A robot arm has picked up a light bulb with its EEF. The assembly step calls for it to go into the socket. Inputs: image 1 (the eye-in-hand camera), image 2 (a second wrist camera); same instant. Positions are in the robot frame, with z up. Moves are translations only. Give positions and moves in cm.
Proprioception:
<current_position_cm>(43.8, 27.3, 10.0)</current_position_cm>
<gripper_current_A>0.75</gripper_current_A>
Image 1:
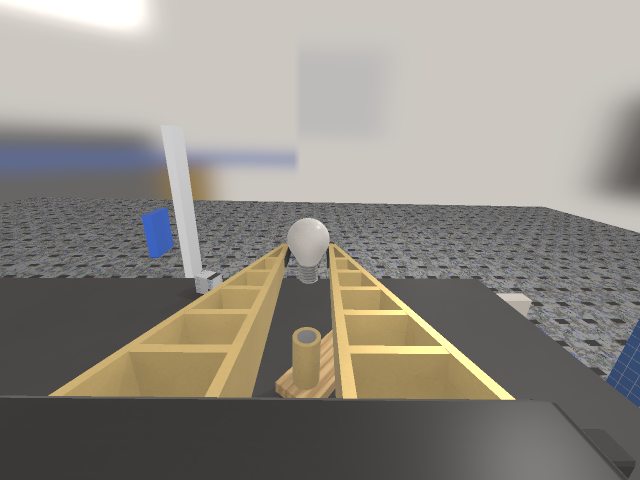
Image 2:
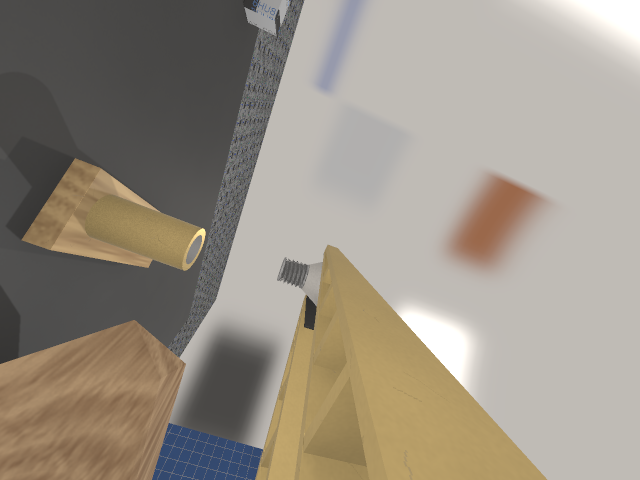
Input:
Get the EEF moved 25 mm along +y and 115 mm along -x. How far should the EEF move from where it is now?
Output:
(-11.5, 2.5, 0.0)
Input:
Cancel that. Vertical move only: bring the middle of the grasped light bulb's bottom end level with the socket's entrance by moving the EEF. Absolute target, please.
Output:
(43.8, 27.3, 6.4)
